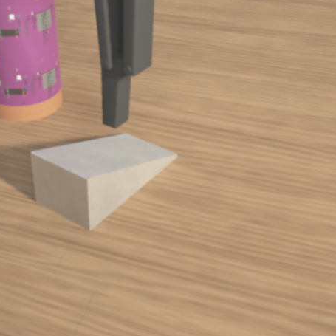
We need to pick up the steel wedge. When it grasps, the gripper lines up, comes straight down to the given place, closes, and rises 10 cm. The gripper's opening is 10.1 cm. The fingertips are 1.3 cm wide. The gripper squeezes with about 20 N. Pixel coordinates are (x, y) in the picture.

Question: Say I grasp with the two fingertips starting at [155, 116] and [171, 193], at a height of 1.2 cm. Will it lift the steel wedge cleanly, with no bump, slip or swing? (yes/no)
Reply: no
